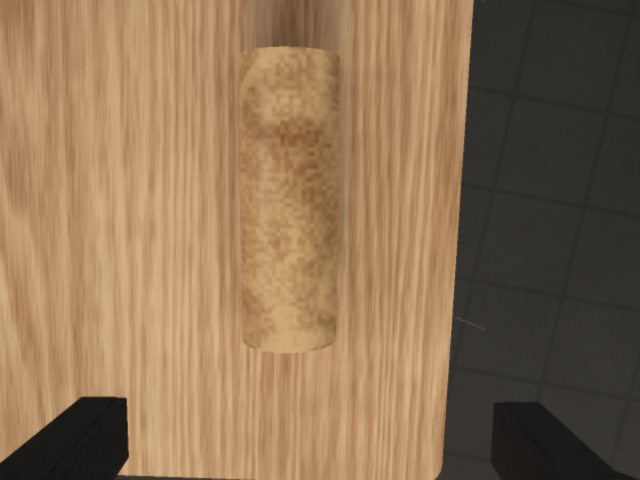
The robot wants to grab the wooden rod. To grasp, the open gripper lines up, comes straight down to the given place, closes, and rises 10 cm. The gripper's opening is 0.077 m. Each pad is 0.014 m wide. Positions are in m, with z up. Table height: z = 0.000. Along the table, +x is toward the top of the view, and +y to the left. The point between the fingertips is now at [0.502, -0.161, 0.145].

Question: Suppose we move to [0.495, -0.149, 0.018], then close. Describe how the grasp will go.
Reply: It's held firmly, and lifts cleanly.

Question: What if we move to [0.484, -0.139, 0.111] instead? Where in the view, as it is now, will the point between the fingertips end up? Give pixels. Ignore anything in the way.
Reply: [235, 433]

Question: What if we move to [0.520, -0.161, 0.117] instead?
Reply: [312, 311]

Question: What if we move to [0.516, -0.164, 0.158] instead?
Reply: [327, 391]

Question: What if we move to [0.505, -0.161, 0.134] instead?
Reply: [311, 393]
